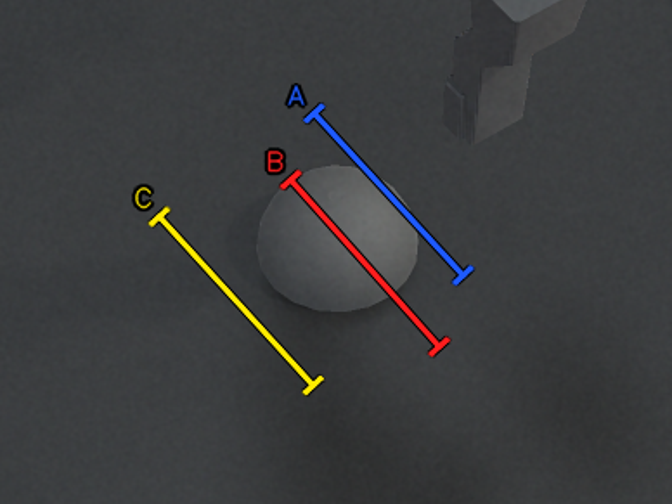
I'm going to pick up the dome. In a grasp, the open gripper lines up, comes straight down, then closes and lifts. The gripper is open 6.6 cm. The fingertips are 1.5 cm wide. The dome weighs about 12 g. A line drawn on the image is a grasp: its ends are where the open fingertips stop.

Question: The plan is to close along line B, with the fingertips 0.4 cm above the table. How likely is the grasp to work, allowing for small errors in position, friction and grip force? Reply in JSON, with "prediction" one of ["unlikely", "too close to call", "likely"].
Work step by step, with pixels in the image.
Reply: Open fingertips: [290, 179] and [439, 346]
Way in: clear.
The fingers overlap it by 1.7 cm from their tips.
Width at the pads: 4.0 cm
Once gripped, the pads press on it about 15° from head-on.
Weight: about 12 g
Center of mass: [336, 227], 0.1 cm horizontally from the middle of where it's gripped
The pads can hold that.
Answer: {"prediction": "likely"}
